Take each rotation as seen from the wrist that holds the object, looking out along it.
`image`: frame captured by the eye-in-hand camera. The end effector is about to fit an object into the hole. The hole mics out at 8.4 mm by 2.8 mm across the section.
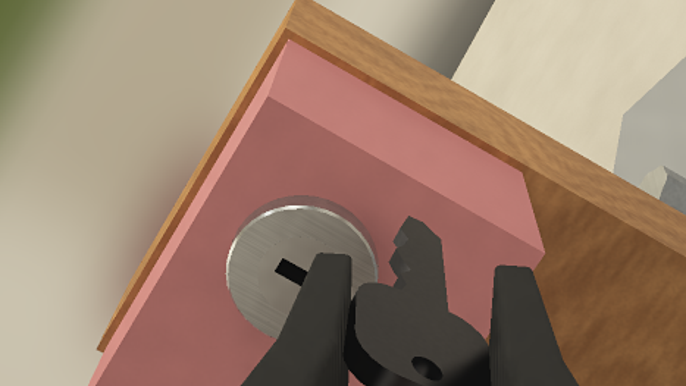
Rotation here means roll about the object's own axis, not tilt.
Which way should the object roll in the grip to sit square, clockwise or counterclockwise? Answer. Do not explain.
counterclockwise
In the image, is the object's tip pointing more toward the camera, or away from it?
away
